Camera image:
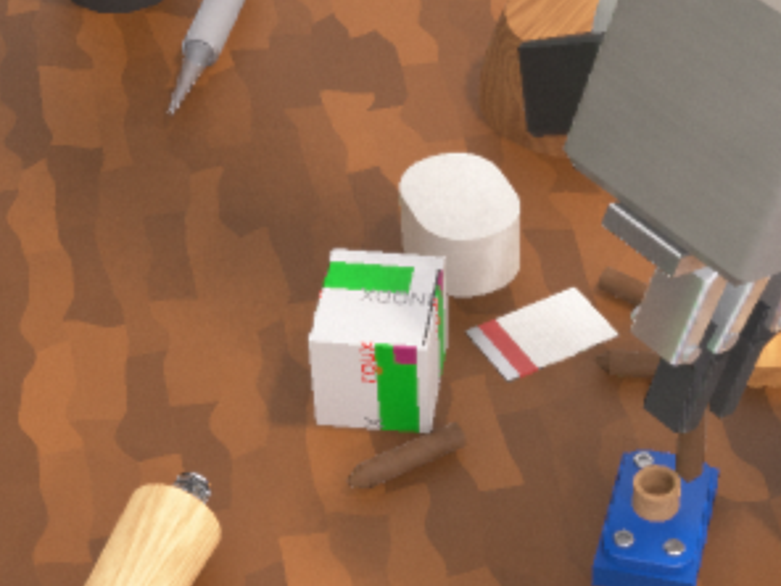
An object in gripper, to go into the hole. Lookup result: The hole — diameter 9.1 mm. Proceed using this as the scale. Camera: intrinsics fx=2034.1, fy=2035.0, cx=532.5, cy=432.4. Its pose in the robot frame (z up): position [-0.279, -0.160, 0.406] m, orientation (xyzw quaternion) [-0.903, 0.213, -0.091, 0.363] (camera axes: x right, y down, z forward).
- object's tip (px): (687, 480)
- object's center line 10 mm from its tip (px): (690, 453)
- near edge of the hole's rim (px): (656, 495)
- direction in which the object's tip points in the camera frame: [-0.01, 0.69, 0.72]
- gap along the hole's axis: 0.5 mm
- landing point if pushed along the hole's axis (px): (687, 481)

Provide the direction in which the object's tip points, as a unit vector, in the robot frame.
[0.00, 0.00, -1.00]

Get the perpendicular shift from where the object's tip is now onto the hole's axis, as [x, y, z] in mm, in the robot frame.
[-7.2, 3.2, 0.0]

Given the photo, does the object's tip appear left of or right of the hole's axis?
right

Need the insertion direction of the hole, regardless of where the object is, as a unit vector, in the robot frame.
[0.00, 0.00, -1.00]

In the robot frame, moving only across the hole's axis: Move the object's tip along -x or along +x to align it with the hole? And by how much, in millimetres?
7.2 mm -x

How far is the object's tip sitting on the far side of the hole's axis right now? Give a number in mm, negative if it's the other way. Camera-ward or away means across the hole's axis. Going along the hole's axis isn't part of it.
1.3
